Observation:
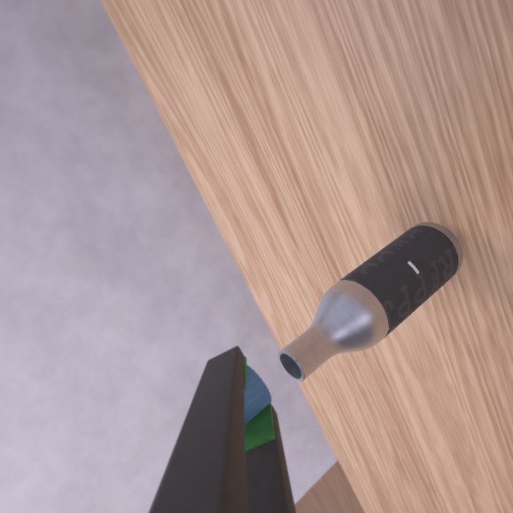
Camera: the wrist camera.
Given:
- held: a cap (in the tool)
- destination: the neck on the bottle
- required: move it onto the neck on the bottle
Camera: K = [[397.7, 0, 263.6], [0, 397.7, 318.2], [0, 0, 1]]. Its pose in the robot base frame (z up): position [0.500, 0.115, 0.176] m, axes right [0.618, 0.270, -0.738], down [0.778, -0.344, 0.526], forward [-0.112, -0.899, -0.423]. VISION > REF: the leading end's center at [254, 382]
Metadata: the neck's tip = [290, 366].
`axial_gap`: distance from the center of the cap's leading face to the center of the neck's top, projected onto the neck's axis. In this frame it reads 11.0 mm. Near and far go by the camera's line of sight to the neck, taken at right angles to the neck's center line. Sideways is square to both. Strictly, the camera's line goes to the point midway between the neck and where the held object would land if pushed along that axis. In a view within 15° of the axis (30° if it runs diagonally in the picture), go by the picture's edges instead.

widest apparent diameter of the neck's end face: 38 px
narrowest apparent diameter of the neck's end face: 15 px
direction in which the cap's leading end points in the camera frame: [0.74, -0.55, 0.40]
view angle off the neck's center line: 66°
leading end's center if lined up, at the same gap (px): [268, 384]
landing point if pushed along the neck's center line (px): [275, 365]
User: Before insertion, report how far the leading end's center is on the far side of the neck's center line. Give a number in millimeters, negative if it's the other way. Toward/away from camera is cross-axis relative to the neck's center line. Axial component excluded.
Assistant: 11.3
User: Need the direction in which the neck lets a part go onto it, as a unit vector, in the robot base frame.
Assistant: [0.00, 0.00, -1.00]
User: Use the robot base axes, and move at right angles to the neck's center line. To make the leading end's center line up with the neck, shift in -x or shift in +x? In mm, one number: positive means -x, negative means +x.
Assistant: -3.6
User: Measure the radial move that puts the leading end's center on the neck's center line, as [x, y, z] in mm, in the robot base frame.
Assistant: [3.6, 11.3, 0.0]
